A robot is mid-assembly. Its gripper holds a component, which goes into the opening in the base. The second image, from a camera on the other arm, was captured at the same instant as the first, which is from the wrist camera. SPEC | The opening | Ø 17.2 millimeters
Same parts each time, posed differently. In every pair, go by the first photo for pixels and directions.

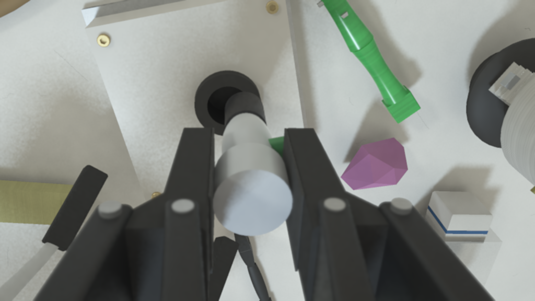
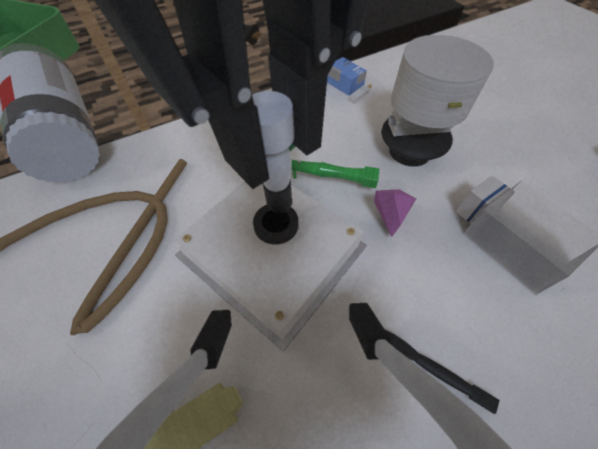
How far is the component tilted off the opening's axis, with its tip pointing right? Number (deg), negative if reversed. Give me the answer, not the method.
2
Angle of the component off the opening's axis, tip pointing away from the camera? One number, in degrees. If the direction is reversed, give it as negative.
0
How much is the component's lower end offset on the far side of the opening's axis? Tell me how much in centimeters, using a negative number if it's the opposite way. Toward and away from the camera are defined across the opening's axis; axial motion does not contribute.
-0.2
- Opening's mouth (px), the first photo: (228, 106)
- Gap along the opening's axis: 1.0 cm

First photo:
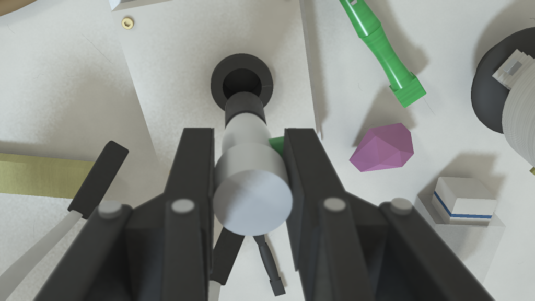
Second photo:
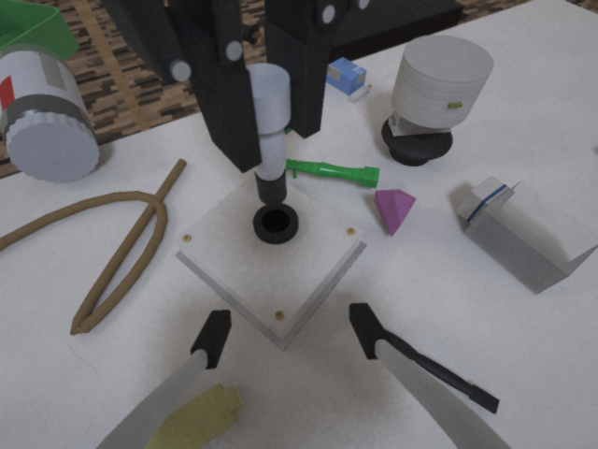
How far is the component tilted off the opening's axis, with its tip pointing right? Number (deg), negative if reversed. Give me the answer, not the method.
0
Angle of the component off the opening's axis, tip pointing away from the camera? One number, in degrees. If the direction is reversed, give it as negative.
0
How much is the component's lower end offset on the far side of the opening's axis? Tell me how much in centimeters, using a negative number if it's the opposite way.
0.0
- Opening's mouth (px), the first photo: (242, 87)
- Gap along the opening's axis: 2.5 cm

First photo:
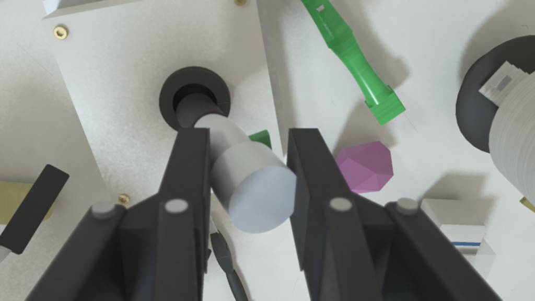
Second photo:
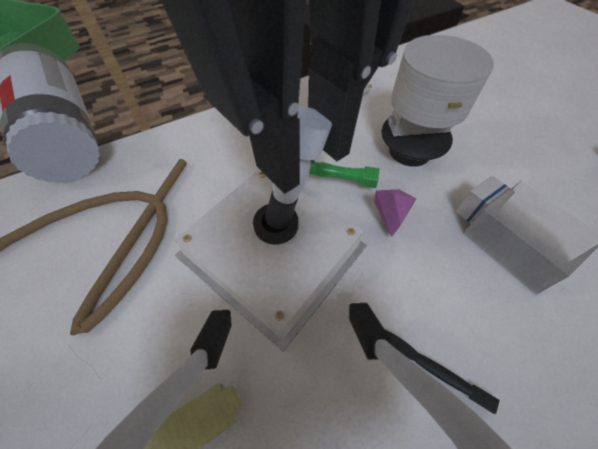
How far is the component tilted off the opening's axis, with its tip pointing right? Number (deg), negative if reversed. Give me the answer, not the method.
-20
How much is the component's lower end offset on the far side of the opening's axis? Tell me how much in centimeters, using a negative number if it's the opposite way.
0.2
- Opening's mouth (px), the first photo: (195, 104)
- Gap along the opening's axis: 0.3 cm

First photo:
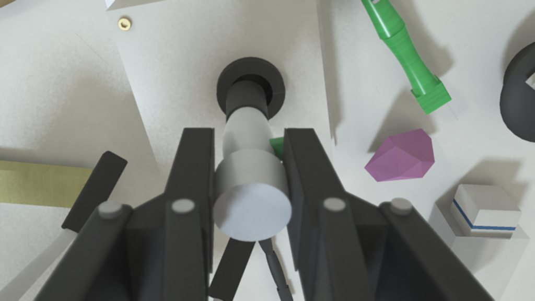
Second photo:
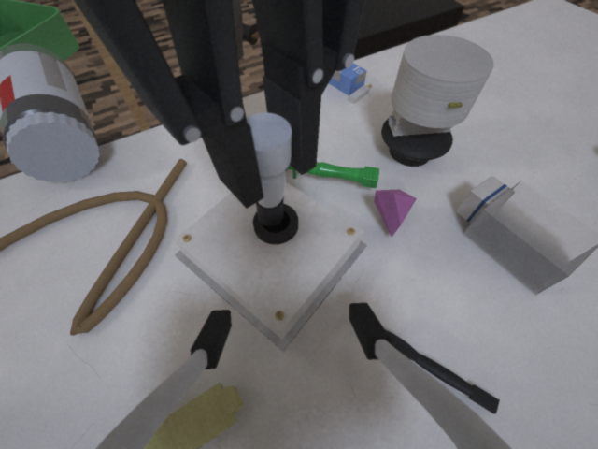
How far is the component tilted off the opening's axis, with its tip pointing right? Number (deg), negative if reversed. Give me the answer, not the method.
1
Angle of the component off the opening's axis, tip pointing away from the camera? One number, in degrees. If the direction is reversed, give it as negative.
-4
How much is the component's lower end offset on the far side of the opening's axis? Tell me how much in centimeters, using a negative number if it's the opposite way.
-0.1
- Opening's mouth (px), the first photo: (251, 94)
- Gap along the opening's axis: 0.6 cm

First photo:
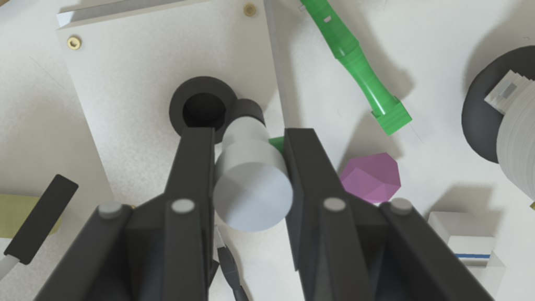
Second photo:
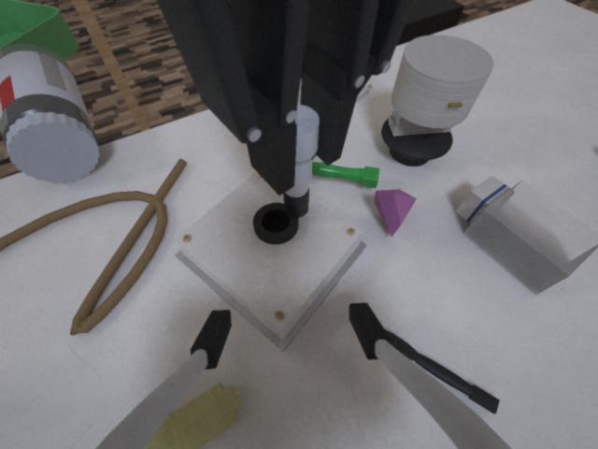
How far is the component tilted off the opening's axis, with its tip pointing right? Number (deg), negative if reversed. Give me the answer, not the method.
0
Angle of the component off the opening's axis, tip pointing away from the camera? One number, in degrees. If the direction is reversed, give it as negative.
0
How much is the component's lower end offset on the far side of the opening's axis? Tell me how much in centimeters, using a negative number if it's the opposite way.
0.1
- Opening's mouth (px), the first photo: (204, 113)
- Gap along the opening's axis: 0.0 cm
